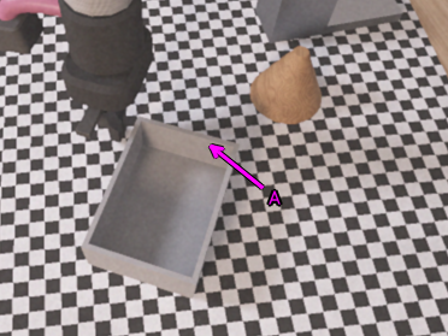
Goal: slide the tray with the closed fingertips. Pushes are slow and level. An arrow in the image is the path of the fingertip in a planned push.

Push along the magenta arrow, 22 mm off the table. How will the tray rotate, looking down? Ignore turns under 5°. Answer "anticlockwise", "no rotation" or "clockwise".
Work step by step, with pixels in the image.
The push goes from (261, 187) to (211, 146).
In the image, it goes mostly left.
The center of mass is at (164, 206).
The push's line passes above the center of mass.
Pushing left, above the center of mass, turns it counterclockwise.
Answer: anticlockwise
